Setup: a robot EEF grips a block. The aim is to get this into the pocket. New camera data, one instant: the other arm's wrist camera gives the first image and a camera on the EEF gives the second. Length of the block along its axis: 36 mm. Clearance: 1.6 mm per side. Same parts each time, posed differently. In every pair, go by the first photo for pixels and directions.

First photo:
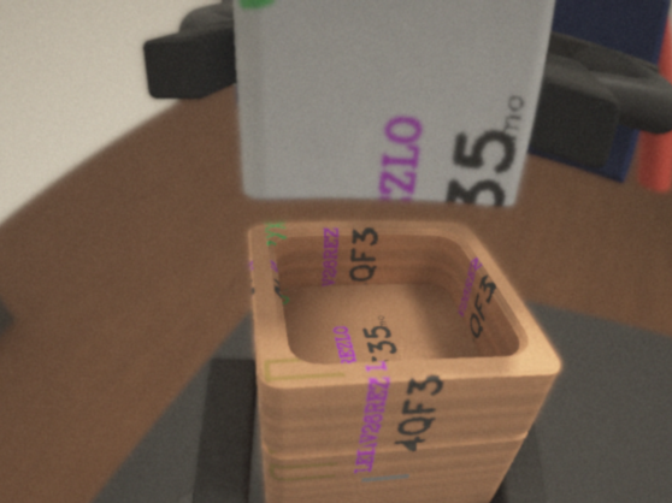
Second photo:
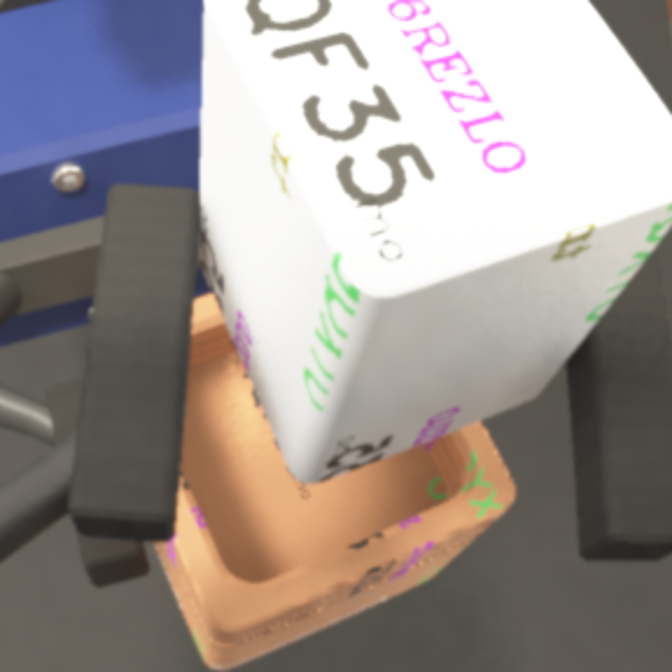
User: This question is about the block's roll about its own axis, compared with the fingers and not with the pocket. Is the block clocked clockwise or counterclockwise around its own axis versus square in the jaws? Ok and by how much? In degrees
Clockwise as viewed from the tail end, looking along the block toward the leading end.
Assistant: 24.7° counterclockwise

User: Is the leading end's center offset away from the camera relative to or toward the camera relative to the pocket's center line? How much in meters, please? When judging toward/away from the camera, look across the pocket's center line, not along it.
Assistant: 0.0026 m toward

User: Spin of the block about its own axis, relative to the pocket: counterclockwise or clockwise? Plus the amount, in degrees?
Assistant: 2.1° clockwise

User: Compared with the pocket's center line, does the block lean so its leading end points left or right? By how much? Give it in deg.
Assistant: 0.0°
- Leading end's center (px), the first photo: (364, 152)
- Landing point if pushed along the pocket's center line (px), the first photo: (353, 287)

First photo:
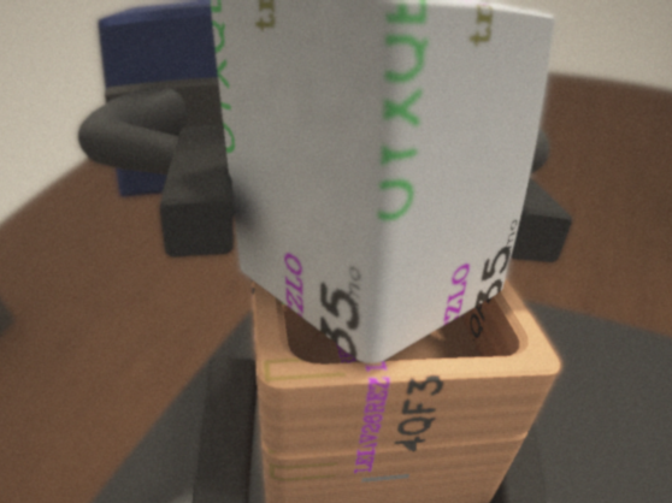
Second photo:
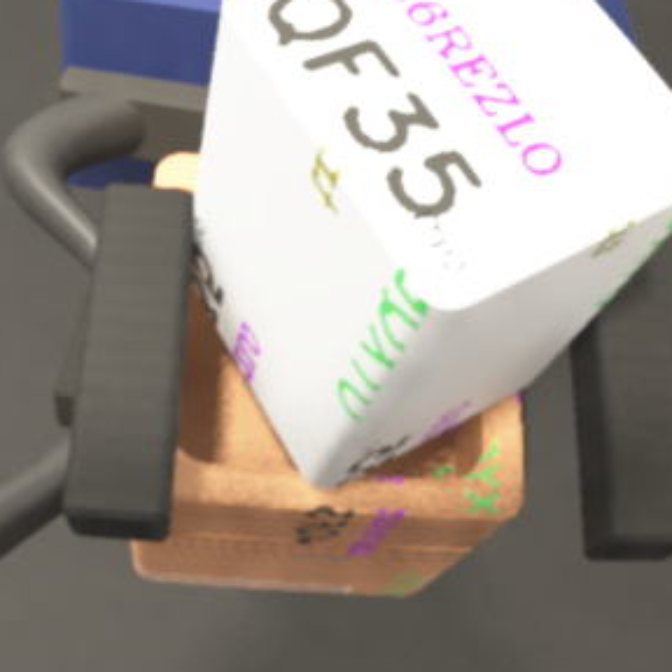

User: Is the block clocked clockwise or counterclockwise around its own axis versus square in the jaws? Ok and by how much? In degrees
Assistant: 31.8° counterclockwise

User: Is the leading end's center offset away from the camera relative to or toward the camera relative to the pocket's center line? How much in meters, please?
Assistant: 0.0009 m toward

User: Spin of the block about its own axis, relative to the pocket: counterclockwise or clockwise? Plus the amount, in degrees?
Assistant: 31.8° counterclockwise

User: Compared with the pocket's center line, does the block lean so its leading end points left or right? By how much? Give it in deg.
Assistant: 2.0° right
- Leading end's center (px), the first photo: (372, 274)
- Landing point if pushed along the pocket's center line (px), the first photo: (371, 282)

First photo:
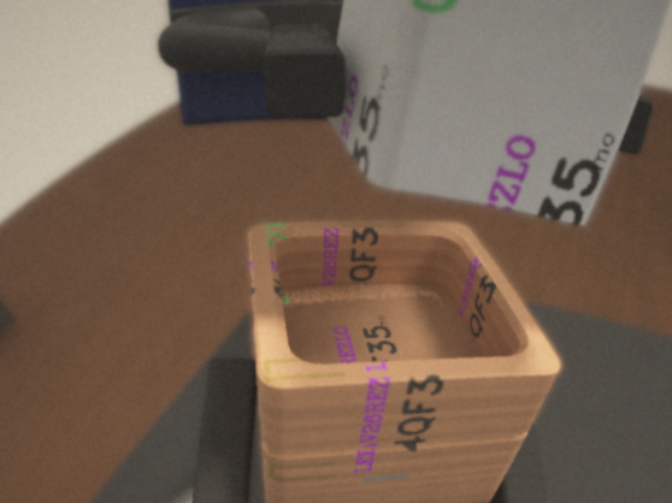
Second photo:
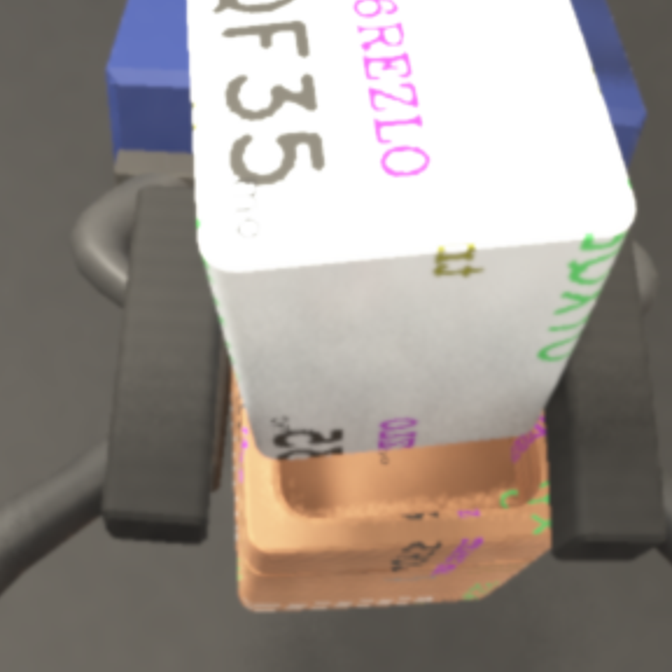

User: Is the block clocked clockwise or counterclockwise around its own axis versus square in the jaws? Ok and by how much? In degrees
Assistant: 6.5° counterclockwise

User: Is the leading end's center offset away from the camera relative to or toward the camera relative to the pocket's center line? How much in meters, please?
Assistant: 0.0023 m away

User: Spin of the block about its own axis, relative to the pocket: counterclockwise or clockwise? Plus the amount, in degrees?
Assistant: 1.2° counterclockwise

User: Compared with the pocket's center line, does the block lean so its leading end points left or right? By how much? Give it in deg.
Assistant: 6.7° left
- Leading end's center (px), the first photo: (448, 159)
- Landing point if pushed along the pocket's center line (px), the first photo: (427, 279)

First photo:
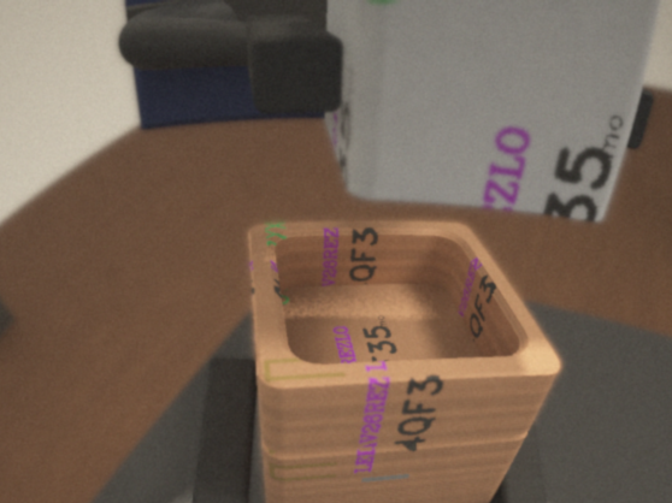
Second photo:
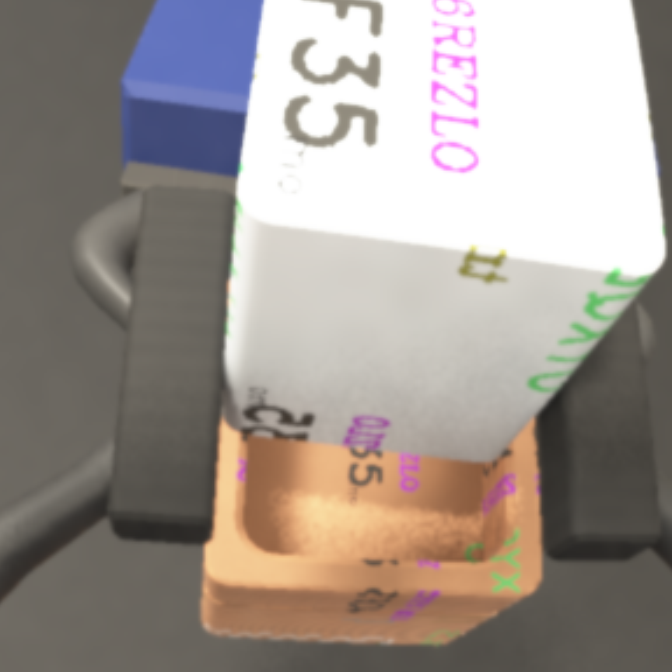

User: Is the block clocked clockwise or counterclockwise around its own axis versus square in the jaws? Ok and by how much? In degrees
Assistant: 3.8° clockwise

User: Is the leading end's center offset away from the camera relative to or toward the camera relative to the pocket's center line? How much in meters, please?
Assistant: 0.0020 m toward

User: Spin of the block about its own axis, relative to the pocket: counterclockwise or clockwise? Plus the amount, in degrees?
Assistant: 3.8° clockwise

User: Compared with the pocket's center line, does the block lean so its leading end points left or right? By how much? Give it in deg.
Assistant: 0.0°
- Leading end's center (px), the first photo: (452, 158)
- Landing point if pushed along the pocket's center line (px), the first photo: (426, 297)
